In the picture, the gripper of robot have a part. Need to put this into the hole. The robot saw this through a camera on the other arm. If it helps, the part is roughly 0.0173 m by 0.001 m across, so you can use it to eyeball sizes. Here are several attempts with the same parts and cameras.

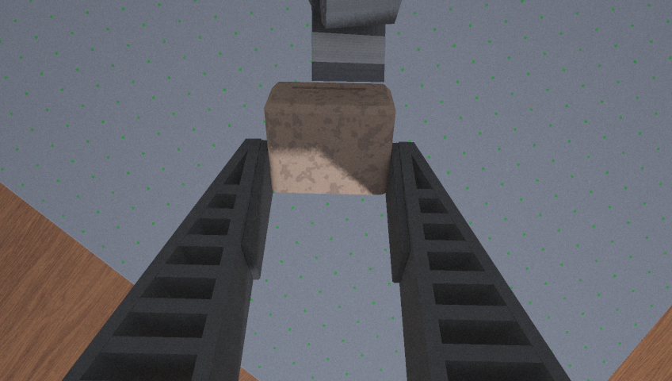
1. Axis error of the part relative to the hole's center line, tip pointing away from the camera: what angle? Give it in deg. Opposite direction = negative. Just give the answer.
-22
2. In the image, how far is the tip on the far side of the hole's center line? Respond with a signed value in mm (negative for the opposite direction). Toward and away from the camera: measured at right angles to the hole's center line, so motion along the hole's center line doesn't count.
-7.8
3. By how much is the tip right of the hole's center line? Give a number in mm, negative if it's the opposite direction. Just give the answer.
4.6
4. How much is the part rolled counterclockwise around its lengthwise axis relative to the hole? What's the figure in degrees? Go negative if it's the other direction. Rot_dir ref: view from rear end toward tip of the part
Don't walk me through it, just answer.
21
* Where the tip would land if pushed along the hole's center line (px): (348, 100)

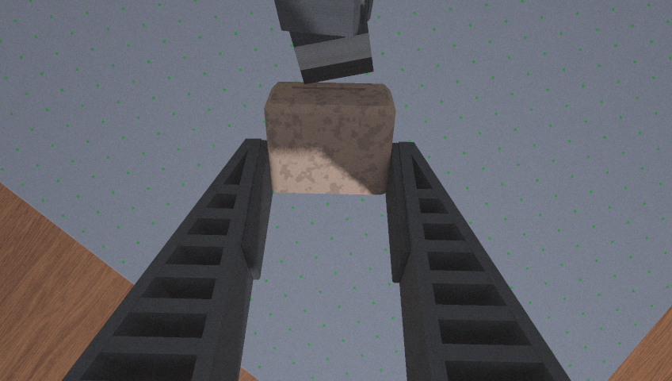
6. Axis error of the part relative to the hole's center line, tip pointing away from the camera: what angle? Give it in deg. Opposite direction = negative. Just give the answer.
14
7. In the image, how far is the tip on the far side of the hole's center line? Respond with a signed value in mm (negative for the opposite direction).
-0.1
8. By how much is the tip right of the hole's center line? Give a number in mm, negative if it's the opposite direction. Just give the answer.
2.2
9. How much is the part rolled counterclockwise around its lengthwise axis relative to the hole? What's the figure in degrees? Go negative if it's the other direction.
2
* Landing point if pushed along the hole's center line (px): (338, 87)
